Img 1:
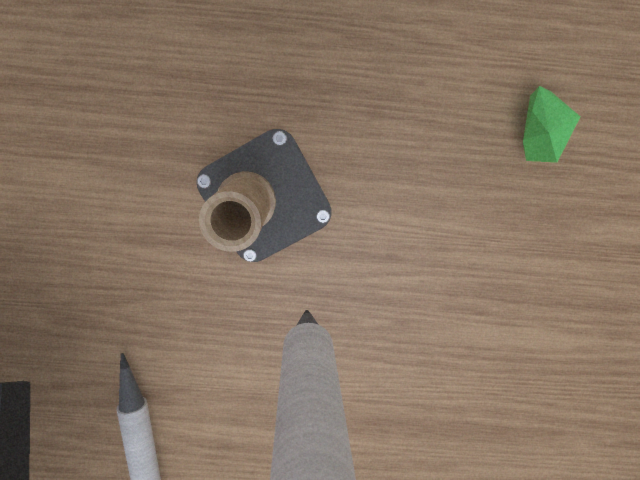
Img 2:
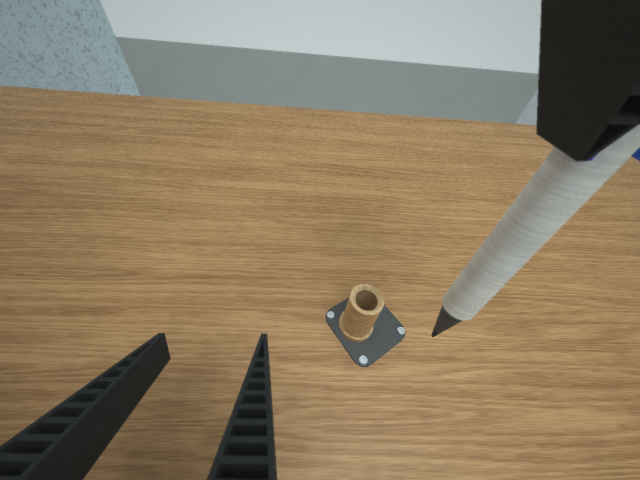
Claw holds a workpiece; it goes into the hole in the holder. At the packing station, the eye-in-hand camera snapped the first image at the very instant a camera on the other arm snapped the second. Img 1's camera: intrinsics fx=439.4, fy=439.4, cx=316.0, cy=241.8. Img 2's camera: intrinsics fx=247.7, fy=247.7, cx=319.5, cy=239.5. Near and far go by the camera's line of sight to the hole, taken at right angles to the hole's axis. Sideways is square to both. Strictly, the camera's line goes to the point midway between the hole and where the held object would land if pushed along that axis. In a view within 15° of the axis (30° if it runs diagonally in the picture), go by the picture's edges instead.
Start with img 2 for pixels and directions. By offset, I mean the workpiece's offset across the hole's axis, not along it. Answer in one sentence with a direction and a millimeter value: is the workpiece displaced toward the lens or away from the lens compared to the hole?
It is displaced 0.7 mm toward the lens.

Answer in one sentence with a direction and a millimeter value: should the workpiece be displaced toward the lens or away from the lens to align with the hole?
It should be displaced 0.7 mm away from the lens.

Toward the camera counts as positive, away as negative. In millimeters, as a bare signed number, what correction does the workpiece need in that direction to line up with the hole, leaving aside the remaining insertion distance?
-0.7

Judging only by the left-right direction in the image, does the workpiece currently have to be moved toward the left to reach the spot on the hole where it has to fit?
Yes

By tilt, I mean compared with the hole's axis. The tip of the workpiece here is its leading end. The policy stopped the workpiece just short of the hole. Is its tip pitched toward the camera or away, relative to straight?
Its tip is pitched toward the camera.

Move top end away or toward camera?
toward

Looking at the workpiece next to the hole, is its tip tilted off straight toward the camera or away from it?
Its tip is tilted off toward the camera.
